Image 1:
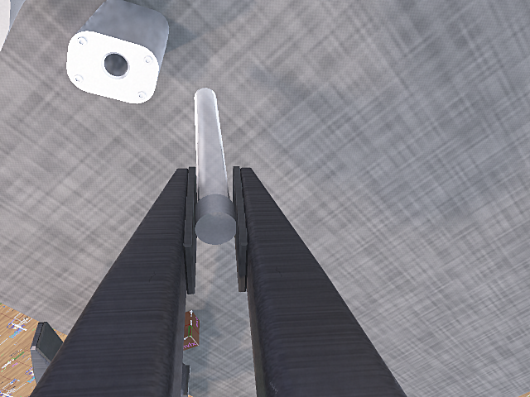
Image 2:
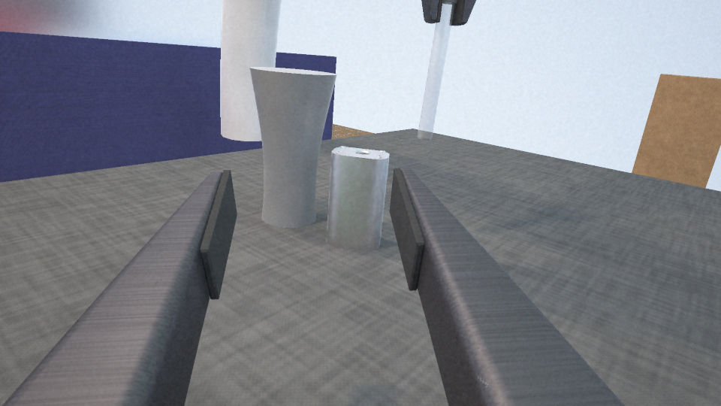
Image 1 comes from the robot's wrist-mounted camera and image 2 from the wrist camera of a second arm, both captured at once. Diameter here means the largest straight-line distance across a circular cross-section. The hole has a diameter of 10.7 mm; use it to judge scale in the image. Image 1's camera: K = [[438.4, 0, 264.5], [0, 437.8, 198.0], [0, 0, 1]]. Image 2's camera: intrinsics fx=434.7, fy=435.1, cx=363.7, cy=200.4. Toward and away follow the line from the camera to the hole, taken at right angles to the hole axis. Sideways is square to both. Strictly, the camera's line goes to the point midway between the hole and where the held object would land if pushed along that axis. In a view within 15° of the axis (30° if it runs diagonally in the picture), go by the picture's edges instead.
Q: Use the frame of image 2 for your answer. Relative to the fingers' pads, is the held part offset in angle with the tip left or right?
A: Left

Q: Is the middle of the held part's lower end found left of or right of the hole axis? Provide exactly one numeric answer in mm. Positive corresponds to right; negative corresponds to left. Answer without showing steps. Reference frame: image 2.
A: 41.6

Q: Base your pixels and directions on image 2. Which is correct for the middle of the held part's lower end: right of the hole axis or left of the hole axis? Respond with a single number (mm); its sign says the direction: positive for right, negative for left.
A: 41.6

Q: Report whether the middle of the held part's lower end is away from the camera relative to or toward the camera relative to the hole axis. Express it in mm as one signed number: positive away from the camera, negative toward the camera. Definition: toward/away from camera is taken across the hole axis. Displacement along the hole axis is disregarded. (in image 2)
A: -0.4

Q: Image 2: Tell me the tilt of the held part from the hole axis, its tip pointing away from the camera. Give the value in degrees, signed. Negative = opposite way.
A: -1
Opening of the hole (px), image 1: (115, 65)
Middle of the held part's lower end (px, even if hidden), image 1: (205, 97)
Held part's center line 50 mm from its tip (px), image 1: (209, 151)
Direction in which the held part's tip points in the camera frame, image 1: [-0.14, -0.58, 0.81]
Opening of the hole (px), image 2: (362, 152)
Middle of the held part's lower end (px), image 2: (424, 139)
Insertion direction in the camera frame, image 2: [-0.09, 0.94, 0.32]
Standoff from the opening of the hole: 13.8 mm
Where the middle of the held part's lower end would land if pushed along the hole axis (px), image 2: (421, 158)
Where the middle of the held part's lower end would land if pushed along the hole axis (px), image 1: (205, 86)
